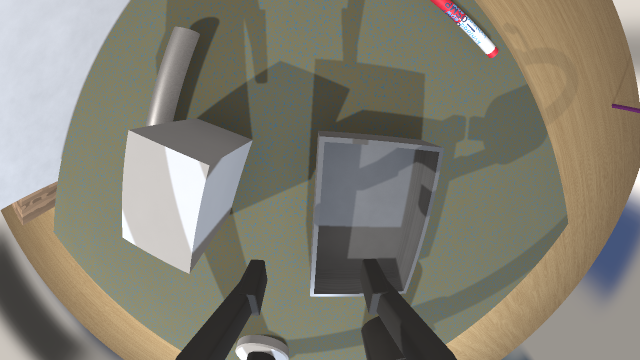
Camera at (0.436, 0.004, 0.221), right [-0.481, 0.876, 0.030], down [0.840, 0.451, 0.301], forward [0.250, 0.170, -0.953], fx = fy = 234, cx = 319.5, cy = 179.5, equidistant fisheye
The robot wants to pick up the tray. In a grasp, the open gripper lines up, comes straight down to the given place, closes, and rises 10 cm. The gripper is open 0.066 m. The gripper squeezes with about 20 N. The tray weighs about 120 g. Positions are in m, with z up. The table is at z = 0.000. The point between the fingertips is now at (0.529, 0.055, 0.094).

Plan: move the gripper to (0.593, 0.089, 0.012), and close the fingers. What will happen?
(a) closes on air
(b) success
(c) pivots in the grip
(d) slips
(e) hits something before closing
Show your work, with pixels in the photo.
Open fingertips: (284, 273) and (341, 273)
Their height above the table: 0.012 m
Way in: a finger hits the tray at (345, 296).
Answer: e

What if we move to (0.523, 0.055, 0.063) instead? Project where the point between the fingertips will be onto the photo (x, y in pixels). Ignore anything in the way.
(316, 241)

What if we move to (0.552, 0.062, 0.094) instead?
(307, 294)

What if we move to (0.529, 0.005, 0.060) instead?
(257, 219)

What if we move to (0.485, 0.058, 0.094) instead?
(351, 223)
